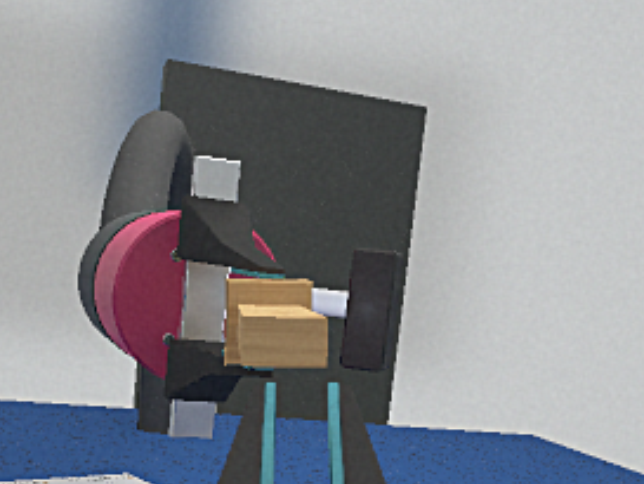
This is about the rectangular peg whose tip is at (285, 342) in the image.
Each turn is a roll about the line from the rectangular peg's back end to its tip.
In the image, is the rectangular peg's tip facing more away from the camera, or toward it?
toward
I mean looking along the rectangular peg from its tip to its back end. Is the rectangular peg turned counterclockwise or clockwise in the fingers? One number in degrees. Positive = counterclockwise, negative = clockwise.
4.8
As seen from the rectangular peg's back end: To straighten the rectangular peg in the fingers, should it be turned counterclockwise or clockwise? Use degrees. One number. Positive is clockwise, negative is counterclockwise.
-4.8
